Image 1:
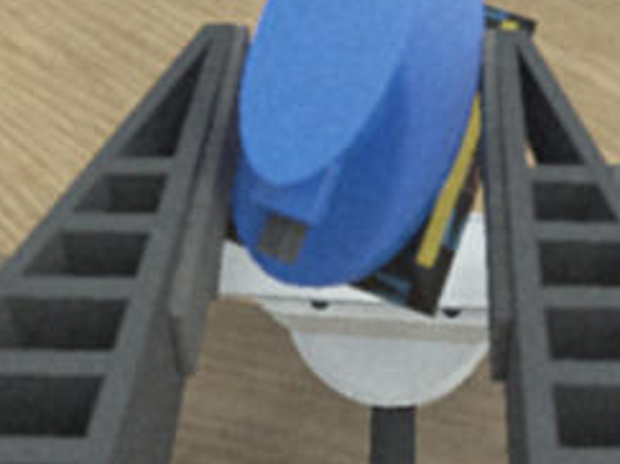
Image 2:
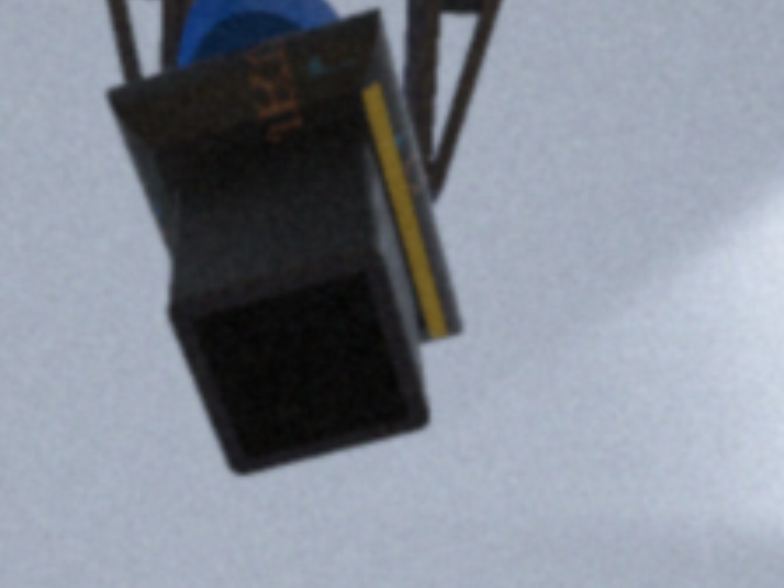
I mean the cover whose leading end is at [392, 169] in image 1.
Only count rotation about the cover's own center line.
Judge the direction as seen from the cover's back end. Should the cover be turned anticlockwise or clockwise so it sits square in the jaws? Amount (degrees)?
19 deg anticlockwise

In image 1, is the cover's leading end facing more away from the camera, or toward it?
Away
